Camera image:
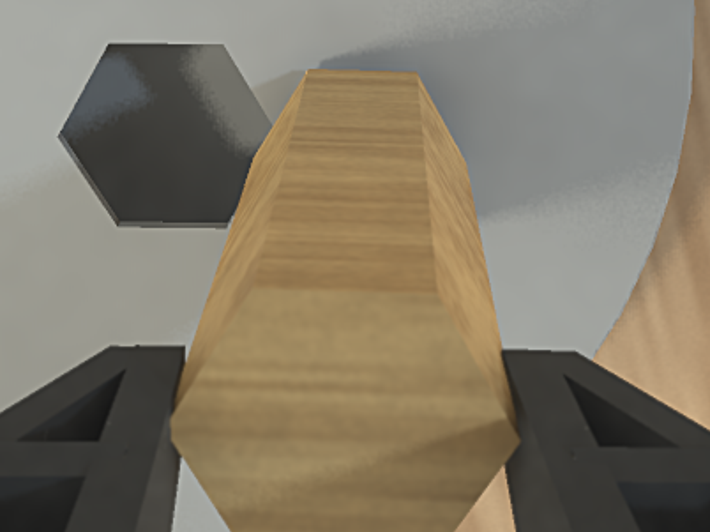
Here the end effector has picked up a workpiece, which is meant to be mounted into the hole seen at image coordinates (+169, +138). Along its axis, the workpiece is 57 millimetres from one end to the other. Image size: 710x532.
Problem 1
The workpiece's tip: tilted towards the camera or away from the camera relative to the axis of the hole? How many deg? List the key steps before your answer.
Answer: Tip at (359, 160)
50 mm back along its center line: (345, 381)
If it were straight, that would be at (371, 413)
The difference has a component of 27.4 px towards the camera
At about 13.6 px/mm, that's 27.4 / 13.6 = 2.0 mm
Its tail end leans asin(2.0 / 50) = 2° that way, so its tip points away from the camera
Final answer: 2° away
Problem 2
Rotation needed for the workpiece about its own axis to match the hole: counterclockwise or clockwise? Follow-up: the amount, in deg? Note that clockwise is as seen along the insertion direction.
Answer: 0°
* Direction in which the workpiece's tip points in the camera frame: [0.04, -0.31, 0.95]
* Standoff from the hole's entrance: 3.0 mm
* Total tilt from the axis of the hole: 3°
